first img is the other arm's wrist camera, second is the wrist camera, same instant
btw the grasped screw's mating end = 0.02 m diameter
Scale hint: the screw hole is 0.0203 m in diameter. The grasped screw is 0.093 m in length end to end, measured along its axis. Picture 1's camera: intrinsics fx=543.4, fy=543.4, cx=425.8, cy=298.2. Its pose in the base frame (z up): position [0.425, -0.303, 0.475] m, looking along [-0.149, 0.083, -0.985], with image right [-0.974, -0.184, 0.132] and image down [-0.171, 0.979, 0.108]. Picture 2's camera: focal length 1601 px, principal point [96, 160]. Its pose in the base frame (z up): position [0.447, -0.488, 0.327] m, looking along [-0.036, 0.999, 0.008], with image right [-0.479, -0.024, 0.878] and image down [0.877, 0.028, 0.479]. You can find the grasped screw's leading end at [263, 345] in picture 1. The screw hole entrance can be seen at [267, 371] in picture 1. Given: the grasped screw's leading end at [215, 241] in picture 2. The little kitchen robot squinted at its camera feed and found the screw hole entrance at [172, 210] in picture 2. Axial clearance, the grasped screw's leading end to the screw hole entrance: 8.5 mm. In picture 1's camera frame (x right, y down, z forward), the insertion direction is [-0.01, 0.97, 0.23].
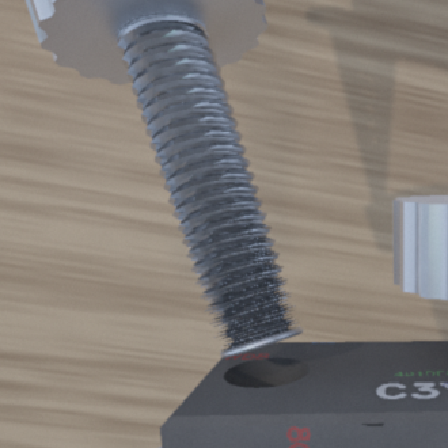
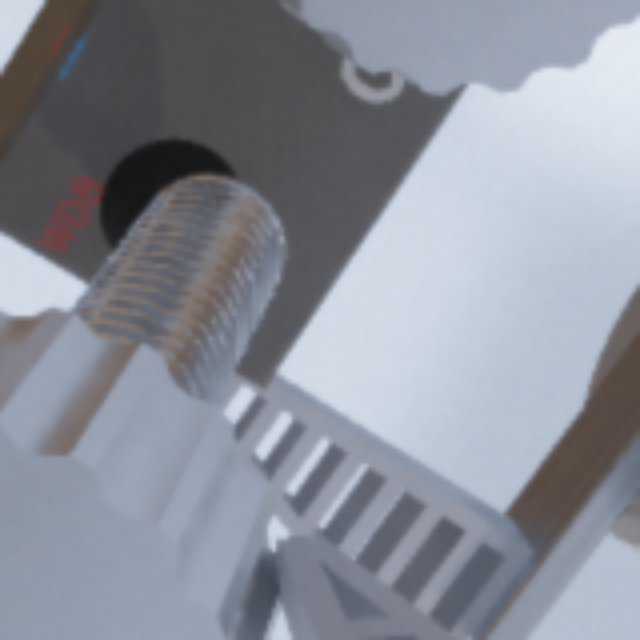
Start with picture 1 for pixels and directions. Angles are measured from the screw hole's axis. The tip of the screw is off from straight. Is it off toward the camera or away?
toward

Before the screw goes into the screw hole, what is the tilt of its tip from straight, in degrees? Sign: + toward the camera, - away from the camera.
+16°

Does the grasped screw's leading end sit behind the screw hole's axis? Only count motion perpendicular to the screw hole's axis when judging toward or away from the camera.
no
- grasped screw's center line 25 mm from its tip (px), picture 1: [230, 242]
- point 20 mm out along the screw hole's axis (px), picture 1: [262, 292]
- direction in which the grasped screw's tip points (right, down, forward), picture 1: [0.30, 0.95, 0.03]
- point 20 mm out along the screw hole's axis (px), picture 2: [186, 247]
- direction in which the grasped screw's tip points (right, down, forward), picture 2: [0.30, -0.32, 0.90]
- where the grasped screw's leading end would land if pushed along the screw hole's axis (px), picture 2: [208, 225]
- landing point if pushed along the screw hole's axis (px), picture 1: [265, 380]

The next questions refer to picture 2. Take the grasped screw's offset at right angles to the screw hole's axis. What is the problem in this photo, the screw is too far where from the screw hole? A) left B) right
B

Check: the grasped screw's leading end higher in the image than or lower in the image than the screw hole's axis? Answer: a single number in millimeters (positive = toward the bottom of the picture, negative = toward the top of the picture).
2.2

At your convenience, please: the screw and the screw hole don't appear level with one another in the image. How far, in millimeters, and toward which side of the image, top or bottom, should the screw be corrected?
Toward the top, 2.2 mm
